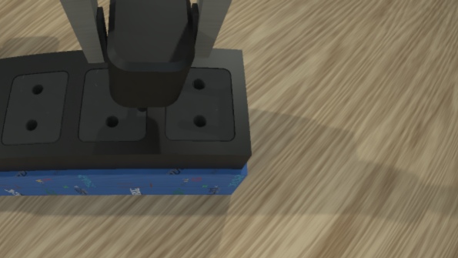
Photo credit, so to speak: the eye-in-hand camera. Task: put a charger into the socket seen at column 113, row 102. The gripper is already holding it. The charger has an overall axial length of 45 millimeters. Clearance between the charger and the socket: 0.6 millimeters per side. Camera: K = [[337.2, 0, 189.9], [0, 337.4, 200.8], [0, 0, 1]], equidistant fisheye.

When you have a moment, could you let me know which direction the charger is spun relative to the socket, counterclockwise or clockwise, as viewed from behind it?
Counterclockwise
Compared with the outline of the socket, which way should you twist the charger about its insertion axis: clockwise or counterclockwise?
Twist it clockwise.
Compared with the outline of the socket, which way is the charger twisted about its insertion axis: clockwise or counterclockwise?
It's twisted counterclockwise.
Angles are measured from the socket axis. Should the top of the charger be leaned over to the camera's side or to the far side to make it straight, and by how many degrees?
To the far side, 5 degrees.
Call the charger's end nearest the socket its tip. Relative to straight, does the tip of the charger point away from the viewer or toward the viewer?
away
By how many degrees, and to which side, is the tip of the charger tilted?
6° to the left
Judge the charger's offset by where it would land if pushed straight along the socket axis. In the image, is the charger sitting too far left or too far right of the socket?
Right
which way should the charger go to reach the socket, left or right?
left
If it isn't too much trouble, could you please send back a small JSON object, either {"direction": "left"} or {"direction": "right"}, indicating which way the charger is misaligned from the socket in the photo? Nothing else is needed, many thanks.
{"direction": "right"}
